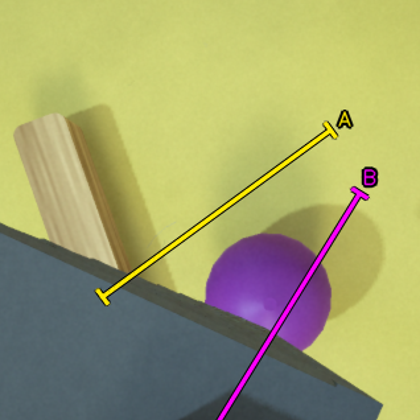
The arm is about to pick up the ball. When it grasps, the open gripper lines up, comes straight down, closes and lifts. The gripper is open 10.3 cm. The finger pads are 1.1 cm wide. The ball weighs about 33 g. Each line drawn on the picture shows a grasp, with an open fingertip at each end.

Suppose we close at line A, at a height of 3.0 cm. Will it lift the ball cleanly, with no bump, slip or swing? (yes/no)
no
